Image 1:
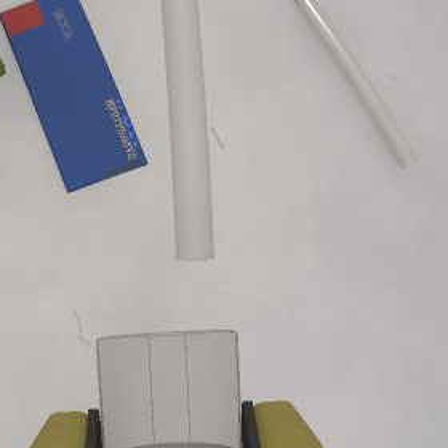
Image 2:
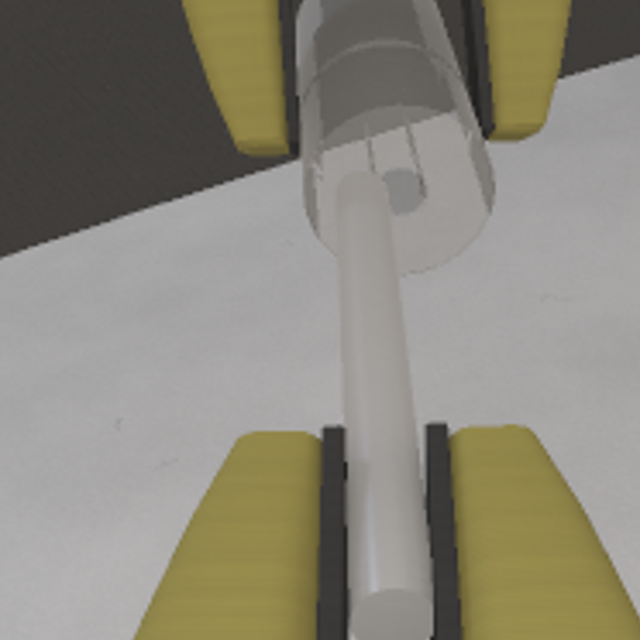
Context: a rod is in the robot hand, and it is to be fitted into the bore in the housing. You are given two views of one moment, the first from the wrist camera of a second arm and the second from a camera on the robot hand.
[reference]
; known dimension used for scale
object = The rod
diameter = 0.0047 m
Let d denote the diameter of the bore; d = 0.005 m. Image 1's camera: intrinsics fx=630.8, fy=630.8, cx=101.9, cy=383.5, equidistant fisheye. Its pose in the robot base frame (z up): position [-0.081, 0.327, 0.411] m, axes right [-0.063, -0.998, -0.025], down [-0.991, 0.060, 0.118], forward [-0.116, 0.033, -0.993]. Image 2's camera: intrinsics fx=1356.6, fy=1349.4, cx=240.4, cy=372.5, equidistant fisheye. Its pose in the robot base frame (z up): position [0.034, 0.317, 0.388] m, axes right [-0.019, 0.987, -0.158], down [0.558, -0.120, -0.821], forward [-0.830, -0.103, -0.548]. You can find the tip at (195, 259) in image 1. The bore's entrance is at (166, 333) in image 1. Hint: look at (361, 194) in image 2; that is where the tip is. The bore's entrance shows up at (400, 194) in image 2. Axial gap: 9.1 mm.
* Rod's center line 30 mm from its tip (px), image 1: (181, 30)
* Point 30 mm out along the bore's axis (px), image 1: (151, 112)
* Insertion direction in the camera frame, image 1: [0.06, 0.99, 0.10]
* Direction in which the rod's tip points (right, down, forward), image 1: [0.04, 0.99, 0.17]
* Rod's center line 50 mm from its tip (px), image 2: (388, 544)
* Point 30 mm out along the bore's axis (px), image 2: (431, 368)
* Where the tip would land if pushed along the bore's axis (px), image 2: (355, 151)
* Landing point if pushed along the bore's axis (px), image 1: (199, 333)

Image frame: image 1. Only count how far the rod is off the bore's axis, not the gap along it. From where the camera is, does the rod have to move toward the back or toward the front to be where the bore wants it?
back

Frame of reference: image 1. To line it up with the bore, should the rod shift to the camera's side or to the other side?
the other side

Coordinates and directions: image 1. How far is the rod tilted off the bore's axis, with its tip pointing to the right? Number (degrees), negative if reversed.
-1

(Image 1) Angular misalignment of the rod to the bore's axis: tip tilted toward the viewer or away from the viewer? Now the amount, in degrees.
Away, 3 degrees

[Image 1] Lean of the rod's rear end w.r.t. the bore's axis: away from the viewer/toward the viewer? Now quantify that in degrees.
Toward, 3 degrees

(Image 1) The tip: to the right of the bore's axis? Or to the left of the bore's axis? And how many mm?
Right, 4.2 mm

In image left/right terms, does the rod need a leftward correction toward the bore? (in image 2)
No

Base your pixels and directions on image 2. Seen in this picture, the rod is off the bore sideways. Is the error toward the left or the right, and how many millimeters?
Toward the left, 3.5 mm
